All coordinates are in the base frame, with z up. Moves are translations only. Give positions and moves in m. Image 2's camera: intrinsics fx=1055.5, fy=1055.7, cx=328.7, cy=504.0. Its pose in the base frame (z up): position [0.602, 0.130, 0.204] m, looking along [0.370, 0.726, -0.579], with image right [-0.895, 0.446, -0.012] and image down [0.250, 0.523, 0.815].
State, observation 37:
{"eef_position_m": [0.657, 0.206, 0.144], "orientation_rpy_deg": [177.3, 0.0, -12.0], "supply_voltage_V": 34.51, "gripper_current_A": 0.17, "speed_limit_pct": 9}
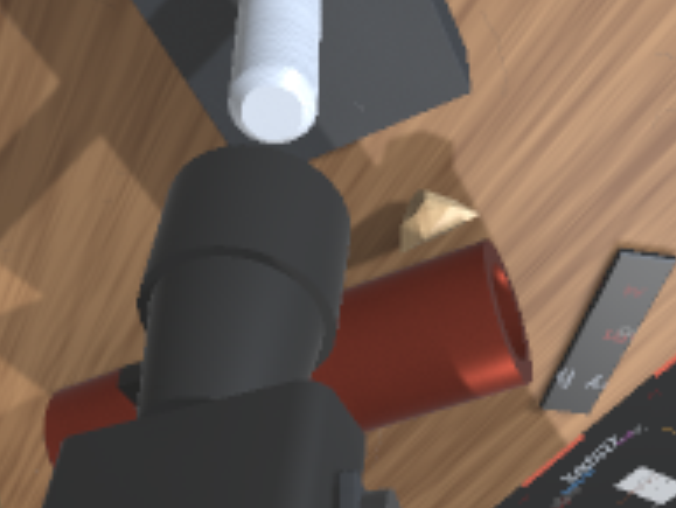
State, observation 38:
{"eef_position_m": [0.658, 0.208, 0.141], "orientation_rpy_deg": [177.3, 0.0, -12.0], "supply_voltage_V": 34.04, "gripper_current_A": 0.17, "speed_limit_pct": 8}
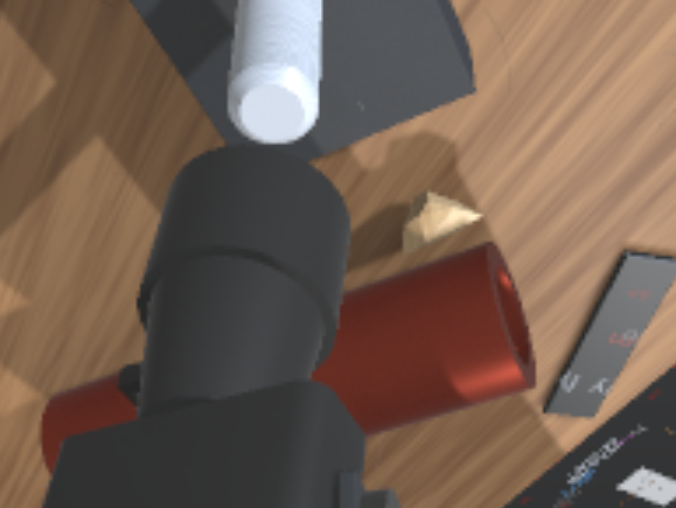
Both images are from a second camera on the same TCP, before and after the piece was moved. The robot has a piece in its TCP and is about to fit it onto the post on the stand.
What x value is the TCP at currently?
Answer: 0.658 m
